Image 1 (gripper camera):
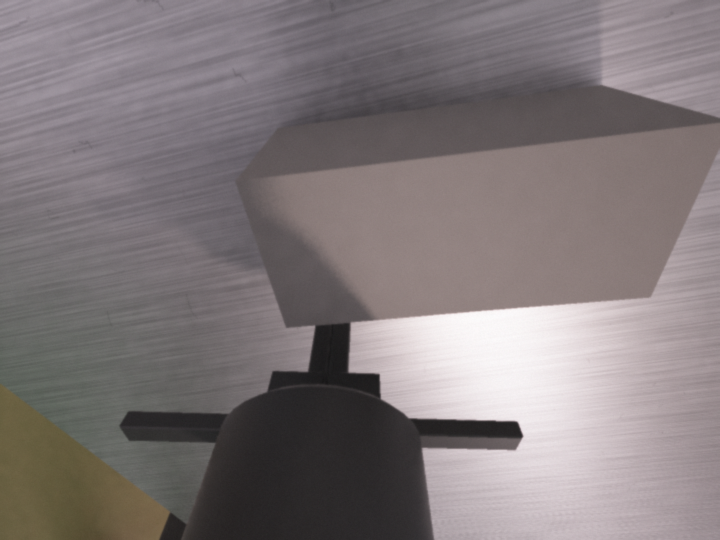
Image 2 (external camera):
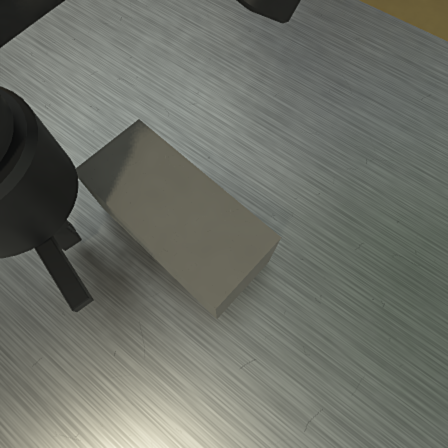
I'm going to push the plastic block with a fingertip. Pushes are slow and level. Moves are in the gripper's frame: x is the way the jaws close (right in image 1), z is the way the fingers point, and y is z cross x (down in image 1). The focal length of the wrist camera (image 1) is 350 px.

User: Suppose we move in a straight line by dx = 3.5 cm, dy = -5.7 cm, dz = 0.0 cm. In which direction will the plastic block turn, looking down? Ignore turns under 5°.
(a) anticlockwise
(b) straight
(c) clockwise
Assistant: c

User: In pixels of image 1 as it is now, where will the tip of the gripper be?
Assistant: [430, 200]
